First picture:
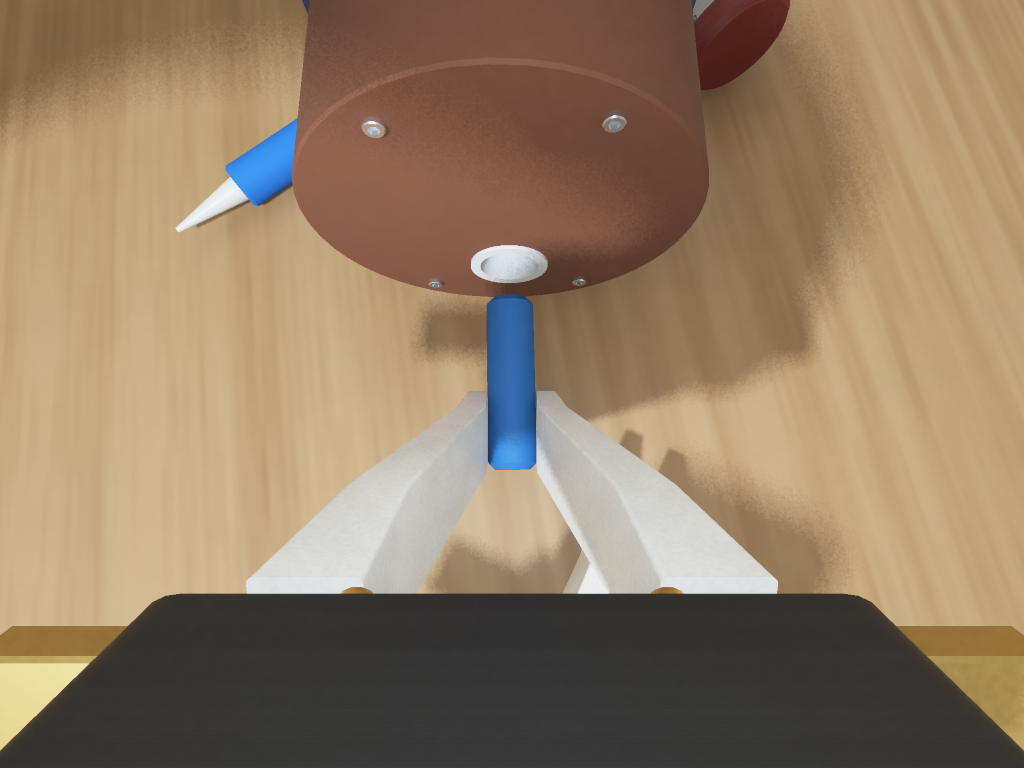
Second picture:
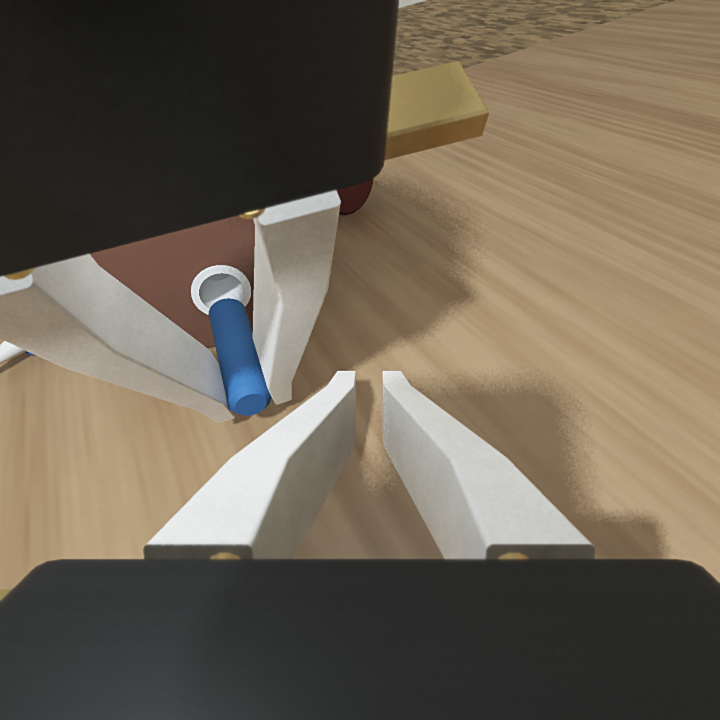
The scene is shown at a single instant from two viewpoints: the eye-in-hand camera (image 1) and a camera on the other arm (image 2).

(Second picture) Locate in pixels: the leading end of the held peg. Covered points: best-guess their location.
(226, 310)

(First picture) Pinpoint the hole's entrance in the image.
(509, 267)

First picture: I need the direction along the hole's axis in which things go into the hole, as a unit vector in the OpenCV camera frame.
[0.00, -0.97, 0.24]

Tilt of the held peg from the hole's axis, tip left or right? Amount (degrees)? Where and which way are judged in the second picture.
1° left

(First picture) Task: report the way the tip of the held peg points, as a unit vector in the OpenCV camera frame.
[-0.02, -0.99, 0.15]

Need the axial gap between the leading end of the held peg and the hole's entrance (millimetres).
9

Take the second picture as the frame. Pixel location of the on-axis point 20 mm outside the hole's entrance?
(227, 320)

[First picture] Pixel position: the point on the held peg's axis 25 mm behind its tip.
(511, 380)

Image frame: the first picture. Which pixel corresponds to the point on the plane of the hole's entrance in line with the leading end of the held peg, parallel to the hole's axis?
(509, 270)

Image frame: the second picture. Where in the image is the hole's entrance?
(221, 292)

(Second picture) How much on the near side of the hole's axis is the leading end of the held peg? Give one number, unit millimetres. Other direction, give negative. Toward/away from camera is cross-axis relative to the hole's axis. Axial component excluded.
-2

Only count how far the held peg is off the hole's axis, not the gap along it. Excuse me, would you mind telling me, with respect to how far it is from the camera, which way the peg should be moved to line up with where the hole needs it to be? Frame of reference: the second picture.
Nearer the camera

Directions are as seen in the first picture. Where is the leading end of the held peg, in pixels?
(509, 299)

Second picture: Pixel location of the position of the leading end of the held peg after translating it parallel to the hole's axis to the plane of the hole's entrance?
(223, 297)

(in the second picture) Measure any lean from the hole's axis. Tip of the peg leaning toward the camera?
Yes

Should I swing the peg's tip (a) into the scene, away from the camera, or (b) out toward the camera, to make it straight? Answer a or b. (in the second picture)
a

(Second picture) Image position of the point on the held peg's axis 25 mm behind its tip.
(237, 352)

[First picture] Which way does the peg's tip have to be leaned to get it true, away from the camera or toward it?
Away
